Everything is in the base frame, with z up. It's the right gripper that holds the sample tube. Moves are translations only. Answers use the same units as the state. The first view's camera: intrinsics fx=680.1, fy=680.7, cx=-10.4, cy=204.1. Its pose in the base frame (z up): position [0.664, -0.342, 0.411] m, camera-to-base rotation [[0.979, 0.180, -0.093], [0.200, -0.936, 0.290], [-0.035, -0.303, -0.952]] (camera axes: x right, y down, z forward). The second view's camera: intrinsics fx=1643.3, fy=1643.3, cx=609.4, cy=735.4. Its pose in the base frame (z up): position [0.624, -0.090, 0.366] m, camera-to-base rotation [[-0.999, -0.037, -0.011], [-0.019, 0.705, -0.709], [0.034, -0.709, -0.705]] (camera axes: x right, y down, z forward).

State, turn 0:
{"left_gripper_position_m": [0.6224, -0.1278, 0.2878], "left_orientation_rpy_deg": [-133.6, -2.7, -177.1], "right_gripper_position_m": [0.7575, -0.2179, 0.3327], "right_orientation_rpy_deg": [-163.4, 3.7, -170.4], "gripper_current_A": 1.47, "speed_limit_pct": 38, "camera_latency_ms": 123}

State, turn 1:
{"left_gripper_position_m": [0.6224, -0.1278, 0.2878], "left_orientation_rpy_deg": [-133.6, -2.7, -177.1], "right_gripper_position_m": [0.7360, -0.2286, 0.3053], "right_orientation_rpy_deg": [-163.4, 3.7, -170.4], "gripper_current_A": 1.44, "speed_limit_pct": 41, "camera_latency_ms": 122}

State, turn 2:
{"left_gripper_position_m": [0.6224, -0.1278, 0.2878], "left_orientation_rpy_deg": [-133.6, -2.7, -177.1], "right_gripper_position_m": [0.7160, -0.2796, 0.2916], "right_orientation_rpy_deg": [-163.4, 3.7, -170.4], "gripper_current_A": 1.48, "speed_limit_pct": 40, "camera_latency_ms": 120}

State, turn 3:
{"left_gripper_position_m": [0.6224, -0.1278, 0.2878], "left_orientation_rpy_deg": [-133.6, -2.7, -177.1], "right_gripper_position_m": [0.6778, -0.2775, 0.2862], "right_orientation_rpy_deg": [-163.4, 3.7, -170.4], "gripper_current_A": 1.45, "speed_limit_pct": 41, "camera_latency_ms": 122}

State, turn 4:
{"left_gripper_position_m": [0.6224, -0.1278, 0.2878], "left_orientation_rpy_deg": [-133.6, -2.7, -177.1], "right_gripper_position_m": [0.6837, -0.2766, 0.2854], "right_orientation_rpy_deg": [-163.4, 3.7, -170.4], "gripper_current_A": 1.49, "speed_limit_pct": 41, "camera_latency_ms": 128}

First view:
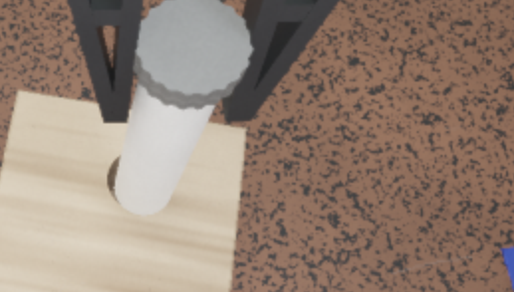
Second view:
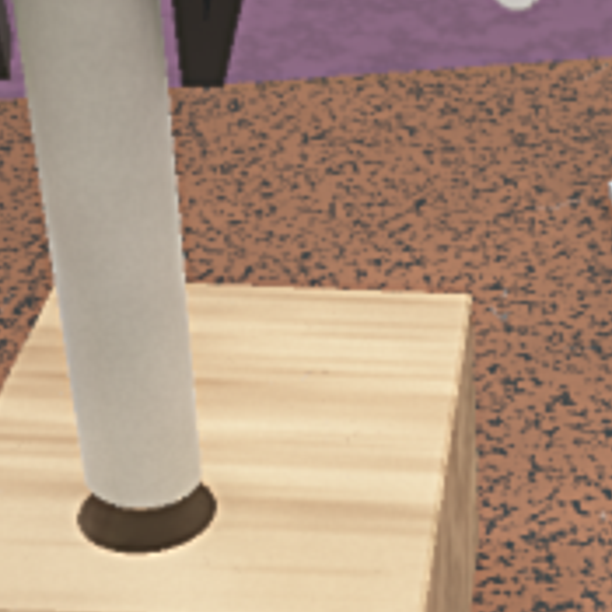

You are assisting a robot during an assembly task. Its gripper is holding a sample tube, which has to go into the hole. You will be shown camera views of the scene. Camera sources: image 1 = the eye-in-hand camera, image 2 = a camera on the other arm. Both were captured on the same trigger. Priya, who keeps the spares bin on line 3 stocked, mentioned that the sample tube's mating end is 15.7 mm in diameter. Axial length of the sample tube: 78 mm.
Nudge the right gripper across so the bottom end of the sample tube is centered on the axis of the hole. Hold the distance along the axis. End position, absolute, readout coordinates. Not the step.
[0.6829, -0.2730, 0.2854]
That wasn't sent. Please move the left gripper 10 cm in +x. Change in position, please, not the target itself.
[0.1000, 0.0000, 0.0000]
